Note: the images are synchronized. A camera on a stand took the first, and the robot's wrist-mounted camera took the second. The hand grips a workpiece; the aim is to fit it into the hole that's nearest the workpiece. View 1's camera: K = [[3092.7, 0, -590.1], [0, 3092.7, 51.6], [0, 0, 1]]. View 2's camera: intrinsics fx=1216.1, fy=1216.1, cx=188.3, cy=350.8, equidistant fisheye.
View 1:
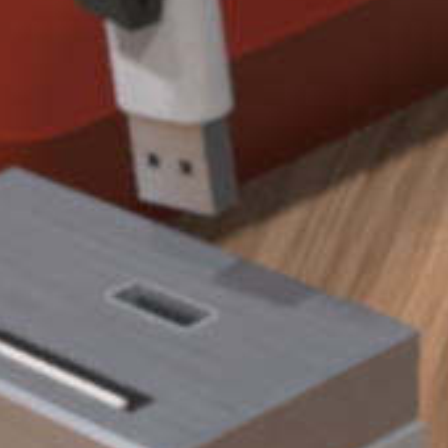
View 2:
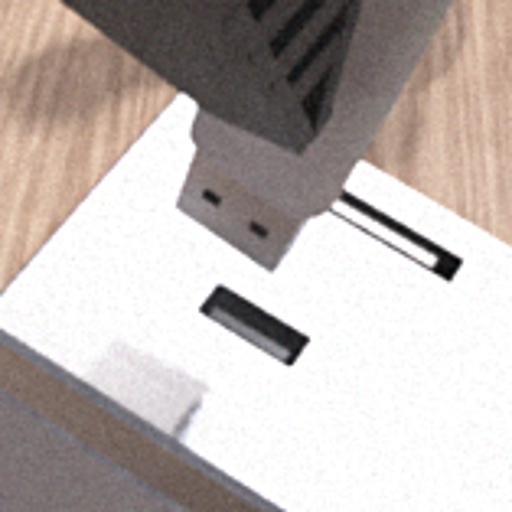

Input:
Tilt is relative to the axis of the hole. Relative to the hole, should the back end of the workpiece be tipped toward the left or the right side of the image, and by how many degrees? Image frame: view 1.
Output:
Toward the right side, 6 degrees
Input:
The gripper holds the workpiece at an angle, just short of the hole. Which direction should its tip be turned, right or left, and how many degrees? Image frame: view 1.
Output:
Left, 6 degrees
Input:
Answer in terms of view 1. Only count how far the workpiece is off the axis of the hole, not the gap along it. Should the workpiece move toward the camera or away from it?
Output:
away
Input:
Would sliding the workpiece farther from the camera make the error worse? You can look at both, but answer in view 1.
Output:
No
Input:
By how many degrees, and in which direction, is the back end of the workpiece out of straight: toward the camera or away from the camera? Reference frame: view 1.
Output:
5°, away from the camera
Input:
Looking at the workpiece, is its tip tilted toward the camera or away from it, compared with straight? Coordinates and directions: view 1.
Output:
toward
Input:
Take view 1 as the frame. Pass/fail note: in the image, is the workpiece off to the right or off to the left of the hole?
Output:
Off to the right
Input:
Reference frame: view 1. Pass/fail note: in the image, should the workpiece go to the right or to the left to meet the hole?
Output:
To the left
